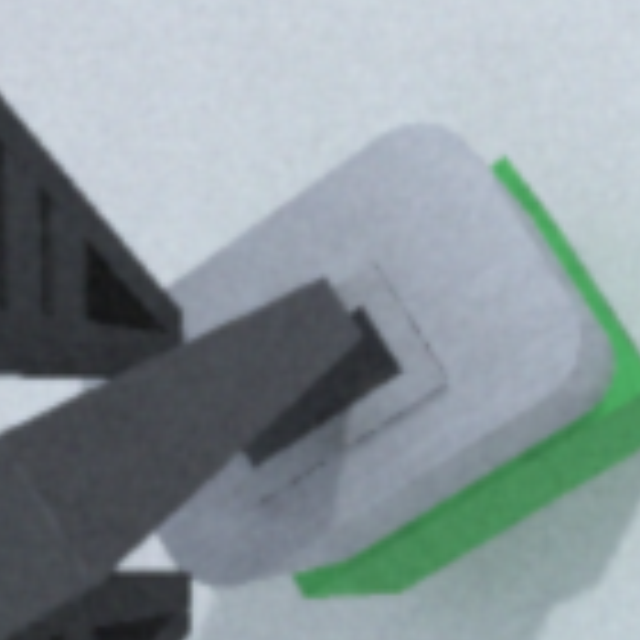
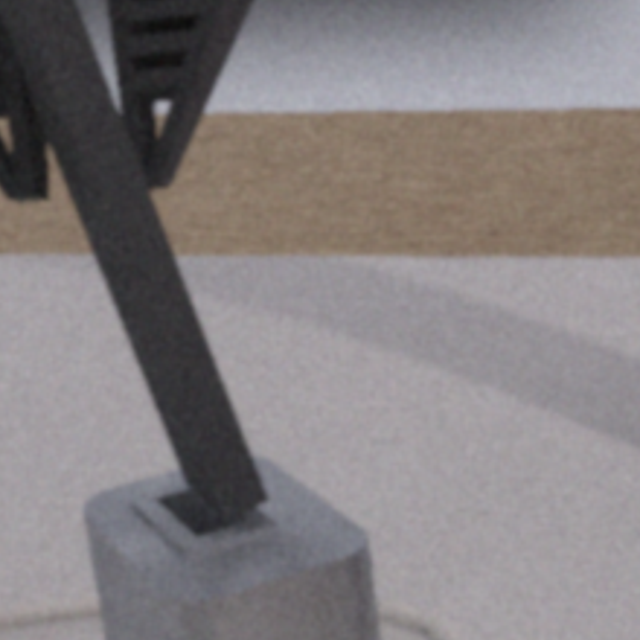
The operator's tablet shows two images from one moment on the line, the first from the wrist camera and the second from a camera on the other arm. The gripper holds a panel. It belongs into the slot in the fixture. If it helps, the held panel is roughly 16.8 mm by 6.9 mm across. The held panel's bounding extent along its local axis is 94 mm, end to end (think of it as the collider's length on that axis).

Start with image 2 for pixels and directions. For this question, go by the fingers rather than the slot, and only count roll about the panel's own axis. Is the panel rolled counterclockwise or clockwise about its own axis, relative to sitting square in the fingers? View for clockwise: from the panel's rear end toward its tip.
counterclockwise
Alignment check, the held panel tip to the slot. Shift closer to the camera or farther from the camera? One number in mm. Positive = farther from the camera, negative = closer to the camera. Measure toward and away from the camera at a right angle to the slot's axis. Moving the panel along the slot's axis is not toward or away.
-2.4
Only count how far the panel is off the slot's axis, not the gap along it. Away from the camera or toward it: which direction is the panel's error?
Away from the camera.
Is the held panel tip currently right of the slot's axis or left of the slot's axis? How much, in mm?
4.2 mm right
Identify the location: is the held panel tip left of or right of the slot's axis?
right
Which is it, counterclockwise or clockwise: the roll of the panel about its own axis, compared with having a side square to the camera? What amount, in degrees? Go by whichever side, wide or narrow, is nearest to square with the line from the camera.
12° counterclockwise
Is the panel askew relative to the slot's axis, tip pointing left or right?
right
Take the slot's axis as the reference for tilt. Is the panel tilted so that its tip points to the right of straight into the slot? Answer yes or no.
yes
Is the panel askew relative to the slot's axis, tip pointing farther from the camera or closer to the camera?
farther
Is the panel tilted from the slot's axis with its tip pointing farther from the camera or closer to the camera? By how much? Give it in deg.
4° farther
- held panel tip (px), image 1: (272, 351)
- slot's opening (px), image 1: (307, 388)
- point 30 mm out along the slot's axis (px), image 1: (206, 369)
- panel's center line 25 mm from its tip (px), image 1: (221, 386)
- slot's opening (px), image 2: (200, 510)
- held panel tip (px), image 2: (227, 493)
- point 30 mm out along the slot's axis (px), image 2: (170, 312)
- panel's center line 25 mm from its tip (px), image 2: (168, 343)
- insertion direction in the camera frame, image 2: [0.11, 0.96, 0.26]
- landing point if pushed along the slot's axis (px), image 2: (228, 499)
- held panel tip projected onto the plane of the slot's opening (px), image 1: (274, 352)
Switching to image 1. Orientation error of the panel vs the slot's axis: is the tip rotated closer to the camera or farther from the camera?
farther
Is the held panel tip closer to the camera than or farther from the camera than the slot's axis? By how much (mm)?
4.0 mm farther
